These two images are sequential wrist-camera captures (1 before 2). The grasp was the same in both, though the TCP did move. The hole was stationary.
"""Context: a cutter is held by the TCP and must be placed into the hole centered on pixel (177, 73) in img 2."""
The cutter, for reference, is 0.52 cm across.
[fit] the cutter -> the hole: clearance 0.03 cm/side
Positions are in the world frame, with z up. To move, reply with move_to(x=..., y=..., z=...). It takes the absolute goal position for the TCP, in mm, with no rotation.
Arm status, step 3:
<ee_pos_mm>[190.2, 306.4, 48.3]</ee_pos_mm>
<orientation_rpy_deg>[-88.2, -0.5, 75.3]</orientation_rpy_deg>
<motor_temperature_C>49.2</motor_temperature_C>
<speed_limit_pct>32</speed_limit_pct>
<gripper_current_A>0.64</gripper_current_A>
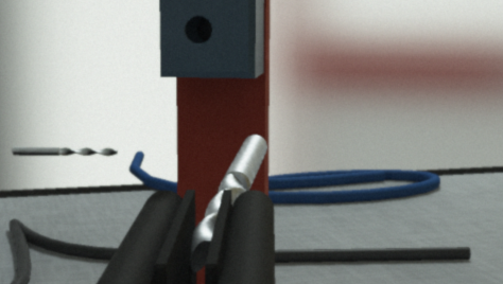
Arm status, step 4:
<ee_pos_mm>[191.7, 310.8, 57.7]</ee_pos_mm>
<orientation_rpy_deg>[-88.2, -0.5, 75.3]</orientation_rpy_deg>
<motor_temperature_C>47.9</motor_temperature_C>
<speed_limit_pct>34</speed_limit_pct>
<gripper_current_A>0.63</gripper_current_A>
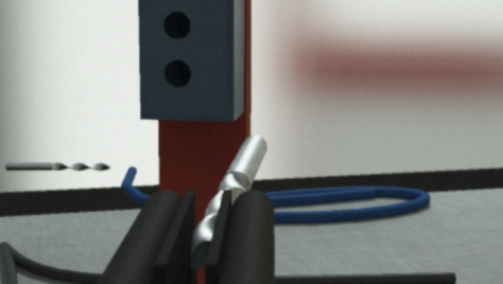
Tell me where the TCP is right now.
[191.7, 310.8, 57.7]

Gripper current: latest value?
0.63 A
